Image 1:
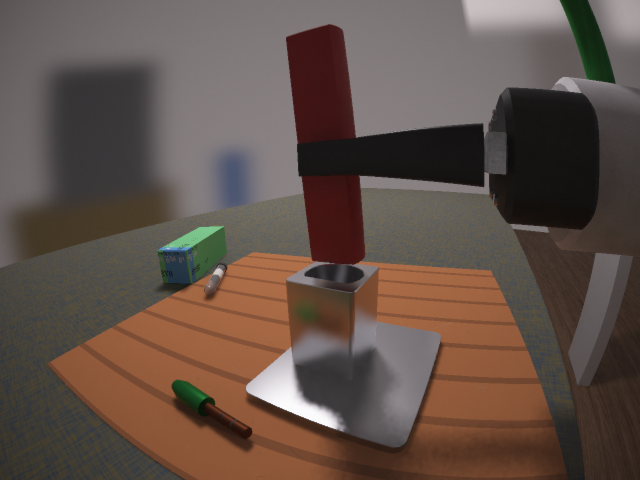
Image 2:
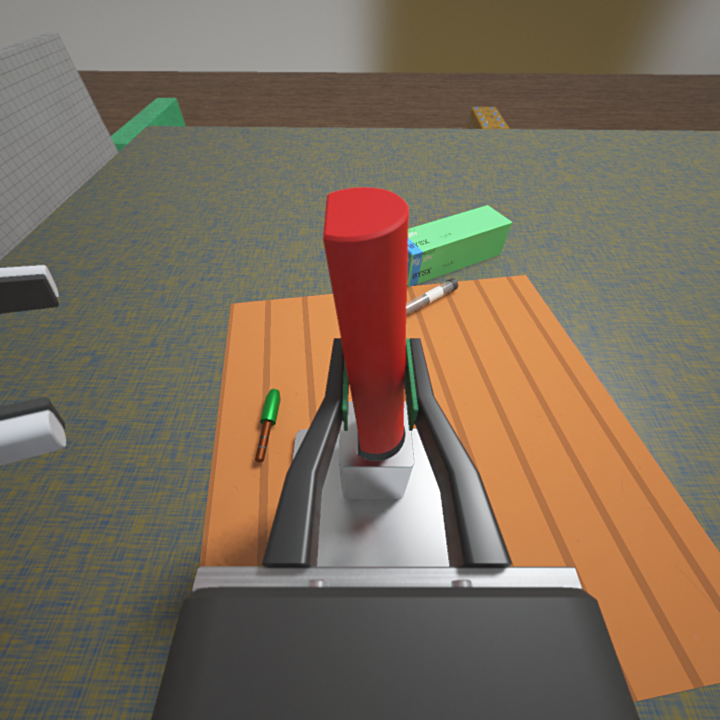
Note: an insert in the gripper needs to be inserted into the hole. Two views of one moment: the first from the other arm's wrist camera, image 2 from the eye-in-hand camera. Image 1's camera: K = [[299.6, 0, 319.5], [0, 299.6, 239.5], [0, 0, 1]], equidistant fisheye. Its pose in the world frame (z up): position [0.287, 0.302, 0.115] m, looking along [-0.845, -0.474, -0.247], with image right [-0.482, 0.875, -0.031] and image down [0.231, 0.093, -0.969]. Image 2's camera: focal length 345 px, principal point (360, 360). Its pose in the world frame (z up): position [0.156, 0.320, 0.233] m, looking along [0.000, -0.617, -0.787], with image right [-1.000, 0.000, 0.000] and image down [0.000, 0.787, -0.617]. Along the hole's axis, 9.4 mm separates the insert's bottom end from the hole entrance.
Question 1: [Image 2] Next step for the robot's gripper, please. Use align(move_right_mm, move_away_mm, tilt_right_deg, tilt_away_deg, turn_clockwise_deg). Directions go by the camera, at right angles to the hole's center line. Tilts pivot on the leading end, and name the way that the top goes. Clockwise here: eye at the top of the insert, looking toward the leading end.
align(-0.2, 2.9, 5, -2, 1)
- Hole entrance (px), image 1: (334, 273)
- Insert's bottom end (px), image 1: (338, 257)
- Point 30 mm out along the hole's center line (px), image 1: (333, 220)
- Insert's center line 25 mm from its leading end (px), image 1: (334, 212)
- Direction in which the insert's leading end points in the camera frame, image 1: [0.11, 0.95, 0.30]
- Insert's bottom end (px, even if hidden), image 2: (376, 428)
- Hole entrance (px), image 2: (375, 431)
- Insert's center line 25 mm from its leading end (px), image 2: (373, 402)
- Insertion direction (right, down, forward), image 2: [0.00, 0.62, 0.79]
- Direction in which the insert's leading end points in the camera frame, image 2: [0.08, 0.65, 0.76]
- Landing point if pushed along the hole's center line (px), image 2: (375, 436)
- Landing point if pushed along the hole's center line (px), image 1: (338, 274)
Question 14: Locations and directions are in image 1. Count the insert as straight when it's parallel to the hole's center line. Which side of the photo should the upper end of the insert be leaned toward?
The right.
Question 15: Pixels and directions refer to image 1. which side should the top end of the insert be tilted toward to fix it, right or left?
right
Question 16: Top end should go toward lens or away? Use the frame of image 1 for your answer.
away
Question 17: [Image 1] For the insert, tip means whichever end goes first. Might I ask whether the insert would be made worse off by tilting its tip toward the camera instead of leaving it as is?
No
